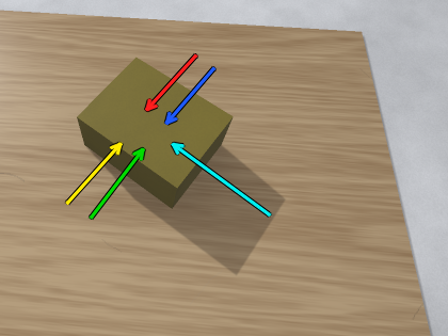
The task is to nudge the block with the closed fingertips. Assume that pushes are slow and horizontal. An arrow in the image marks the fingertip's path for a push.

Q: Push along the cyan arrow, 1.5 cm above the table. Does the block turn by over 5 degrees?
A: No.
